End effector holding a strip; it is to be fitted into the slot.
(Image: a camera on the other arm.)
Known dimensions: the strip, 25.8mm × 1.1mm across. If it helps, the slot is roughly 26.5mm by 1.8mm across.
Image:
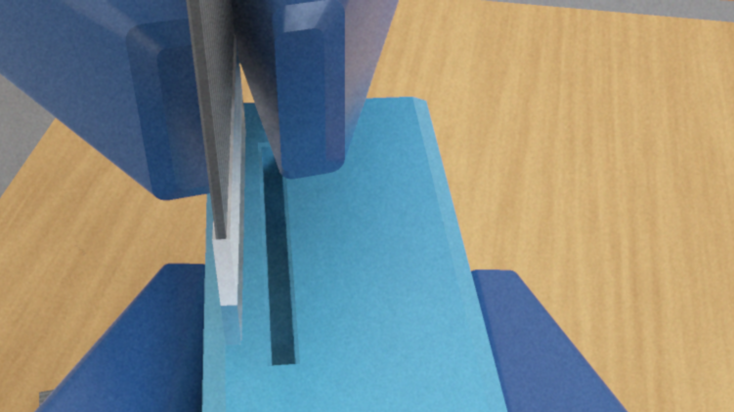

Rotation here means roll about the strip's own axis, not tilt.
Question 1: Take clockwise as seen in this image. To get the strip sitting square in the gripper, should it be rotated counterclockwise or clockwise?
counterclockwise
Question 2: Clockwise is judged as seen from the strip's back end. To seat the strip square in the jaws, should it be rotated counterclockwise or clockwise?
counterclockwise
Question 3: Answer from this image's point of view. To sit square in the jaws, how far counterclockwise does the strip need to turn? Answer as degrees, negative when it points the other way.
12
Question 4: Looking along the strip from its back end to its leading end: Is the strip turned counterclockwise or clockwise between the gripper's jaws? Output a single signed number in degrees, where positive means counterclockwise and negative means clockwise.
-12
